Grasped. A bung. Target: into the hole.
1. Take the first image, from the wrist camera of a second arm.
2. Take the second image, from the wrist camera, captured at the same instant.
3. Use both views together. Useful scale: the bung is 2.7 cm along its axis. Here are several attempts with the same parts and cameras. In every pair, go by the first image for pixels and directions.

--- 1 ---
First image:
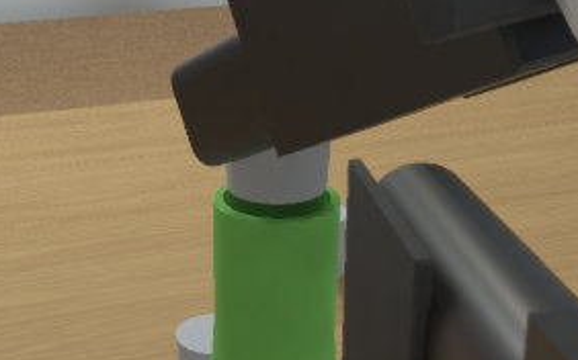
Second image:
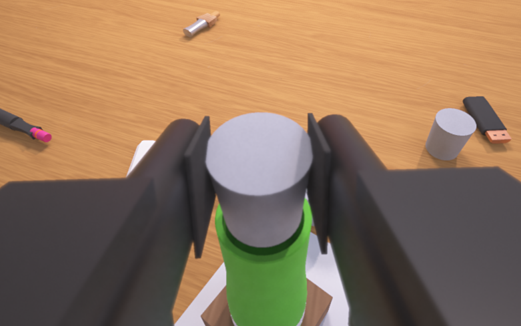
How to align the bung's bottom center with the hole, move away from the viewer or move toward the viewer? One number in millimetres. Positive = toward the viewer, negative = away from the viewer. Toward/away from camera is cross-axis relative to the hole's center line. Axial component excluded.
0.0
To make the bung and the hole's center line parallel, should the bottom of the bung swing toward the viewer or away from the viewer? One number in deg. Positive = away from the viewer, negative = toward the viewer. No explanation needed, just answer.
0
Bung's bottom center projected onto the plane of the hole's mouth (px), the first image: [276, 196]
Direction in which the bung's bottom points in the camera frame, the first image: [0.03, 0.92, 0.40]

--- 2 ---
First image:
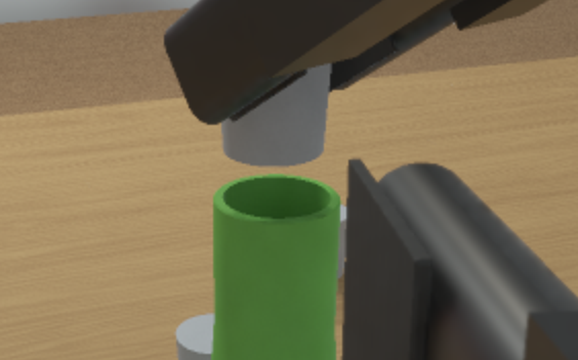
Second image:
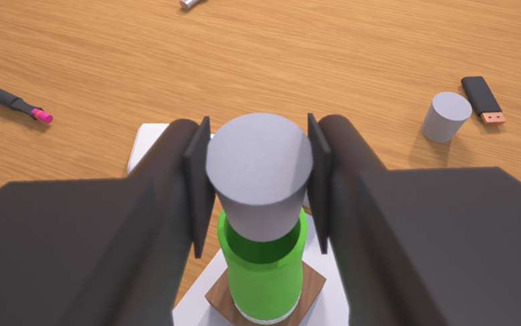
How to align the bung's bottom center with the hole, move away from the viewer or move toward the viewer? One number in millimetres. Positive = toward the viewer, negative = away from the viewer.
+1.8
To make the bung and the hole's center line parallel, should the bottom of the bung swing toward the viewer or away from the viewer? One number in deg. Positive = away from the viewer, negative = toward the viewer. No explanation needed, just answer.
-1
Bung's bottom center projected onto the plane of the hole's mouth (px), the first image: [272, 193]
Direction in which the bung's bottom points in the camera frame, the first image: [0.03, 0.91, 0.41]
